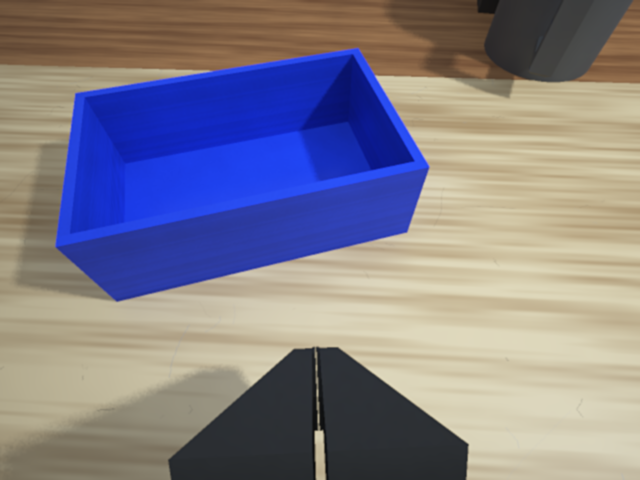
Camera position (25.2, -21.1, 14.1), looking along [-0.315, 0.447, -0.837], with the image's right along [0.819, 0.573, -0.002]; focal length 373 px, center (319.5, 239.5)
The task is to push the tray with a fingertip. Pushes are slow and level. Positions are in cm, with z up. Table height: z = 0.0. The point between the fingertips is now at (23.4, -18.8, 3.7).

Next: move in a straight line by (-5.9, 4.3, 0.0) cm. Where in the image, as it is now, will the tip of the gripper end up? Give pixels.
(255, 175)

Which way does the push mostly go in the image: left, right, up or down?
up

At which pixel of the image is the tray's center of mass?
(248, 173)

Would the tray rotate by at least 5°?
No

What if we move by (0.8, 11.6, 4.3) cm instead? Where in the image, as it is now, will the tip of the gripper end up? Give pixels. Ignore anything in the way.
(551, 28)

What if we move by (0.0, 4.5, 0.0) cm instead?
(395, 247)
